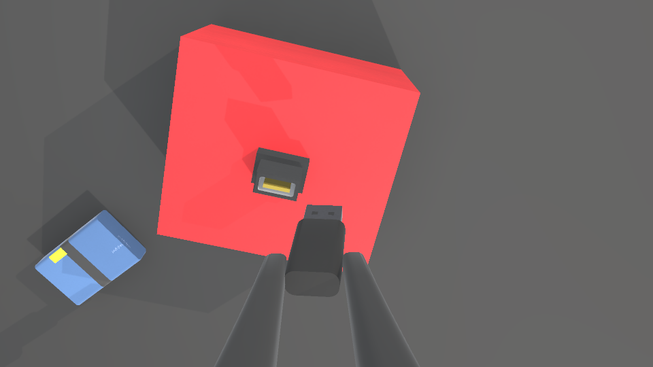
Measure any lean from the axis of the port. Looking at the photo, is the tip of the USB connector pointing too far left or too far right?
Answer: It's pointing too far right.
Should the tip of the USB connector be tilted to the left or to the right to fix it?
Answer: The tip should be tilted to the left.
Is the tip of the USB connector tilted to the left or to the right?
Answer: The tip is tilted to the right.
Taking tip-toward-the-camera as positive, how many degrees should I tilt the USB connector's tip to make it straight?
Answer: -5 degrees
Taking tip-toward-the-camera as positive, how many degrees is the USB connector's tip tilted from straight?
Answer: 5 degrees
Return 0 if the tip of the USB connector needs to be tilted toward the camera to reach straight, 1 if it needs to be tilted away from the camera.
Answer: 1
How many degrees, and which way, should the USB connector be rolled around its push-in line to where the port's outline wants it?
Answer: 13° clockwise.
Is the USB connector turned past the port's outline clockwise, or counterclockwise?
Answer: counterclockwise
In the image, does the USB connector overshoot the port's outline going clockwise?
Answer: No.
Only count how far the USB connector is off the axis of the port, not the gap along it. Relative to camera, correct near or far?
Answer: Near
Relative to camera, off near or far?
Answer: Far
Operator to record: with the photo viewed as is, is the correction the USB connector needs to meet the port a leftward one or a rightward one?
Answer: Leftward
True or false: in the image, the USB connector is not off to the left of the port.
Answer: True
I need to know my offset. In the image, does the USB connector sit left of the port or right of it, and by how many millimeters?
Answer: Right of it, 17 mm
